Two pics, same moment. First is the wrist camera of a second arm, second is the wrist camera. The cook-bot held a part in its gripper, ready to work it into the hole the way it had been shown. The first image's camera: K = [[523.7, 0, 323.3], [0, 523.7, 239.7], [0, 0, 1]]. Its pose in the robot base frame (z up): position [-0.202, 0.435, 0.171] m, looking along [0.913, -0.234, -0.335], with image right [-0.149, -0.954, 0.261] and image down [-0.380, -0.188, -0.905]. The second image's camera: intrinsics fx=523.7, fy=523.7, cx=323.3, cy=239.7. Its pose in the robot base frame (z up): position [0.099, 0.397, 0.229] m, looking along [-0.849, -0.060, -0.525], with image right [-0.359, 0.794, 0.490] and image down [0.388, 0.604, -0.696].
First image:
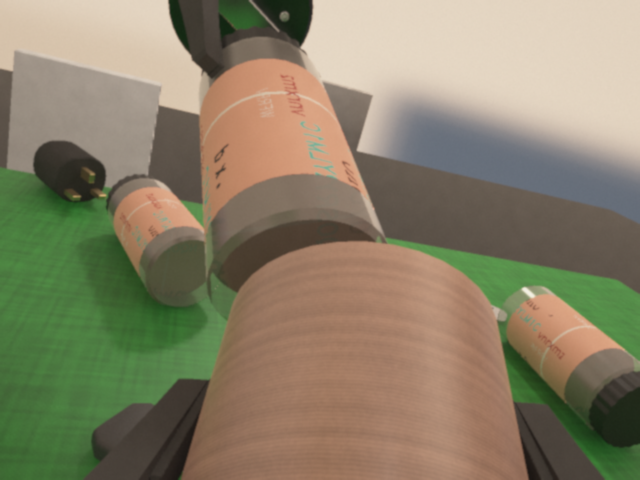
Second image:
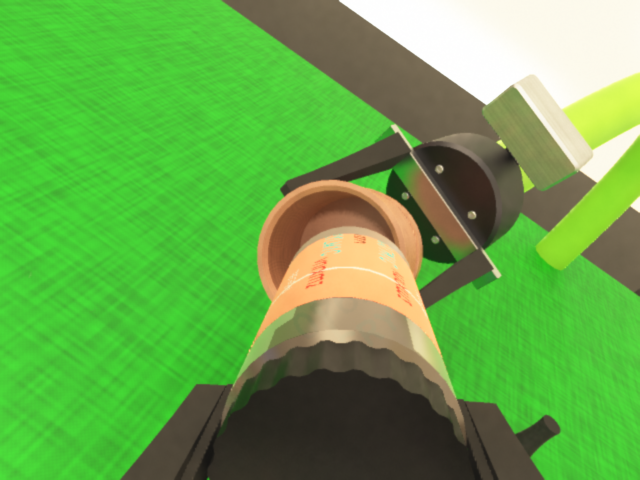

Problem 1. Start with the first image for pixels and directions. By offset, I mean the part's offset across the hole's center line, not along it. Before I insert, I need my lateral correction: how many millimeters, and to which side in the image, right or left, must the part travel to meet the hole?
16.6 mm, right

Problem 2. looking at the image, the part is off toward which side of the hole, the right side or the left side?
the left side

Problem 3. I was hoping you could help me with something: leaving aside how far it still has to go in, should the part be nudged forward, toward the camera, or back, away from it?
back

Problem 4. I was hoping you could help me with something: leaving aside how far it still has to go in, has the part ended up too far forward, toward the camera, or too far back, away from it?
forward

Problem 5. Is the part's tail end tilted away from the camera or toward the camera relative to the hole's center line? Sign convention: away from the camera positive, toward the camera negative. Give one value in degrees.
-1

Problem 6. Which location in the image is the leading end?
(302, 285)

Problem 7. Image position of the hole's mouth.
(360, 339)

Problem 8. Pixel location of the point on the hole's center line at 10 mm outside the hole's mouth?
(362, 309)

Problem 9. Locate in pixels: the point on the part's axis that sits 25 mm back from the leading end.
(289, 224)

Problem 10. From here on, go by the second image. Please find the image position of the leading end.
(349, 287)

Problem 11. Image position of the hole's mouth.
(328, 256)

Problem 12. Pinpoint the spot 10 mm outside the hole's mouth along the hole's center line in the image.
(322, 258)

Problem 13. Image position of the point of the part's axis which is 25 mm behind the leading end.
(348, 309)

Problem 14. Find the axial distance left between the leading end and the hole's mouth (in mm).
14.4

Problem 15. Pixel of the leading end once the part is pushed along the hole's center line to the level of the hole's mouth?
(356, 284)

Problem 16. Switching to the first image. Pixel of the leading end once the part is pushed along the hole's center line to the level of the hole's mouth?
(295, 326)
